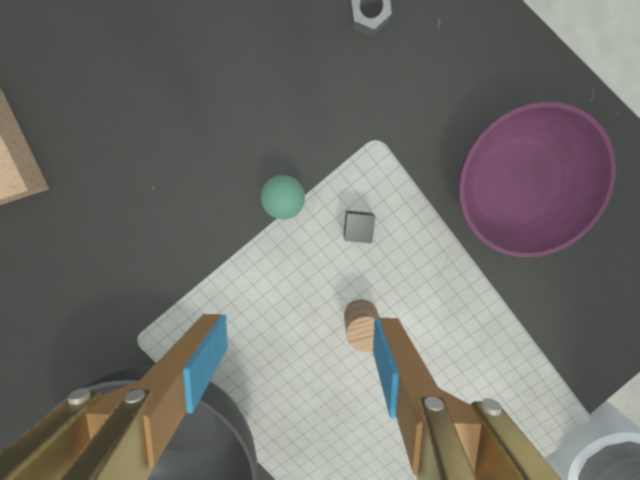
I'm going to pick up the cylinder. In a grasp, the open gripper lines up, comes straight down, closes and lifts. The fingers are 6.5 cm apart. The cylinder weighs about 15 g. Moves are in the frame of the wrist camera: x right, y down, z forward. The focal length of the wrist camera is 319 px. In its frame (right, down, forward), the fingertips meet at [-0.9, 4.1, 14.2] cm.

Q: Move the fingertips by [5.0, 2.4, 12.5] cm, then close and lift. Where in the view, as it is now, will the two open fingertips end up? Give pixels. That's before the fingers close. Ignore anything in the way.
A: [330, 317] and [408, 318]

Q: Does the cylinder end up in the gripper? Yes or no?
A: Yes

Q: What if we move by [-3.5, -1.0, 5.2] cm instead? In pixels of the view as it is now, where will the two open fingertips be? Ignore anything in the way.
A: [194, 291] and [301, 293]

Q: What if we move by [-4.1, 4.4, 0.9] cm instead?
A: [146, 418] and [282, 422]

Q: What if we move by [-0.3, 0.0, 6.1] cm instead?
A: [251, 304] and [353, 306]

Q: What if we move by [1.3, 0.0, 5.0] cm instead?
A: [273, 307] and [381, 310]
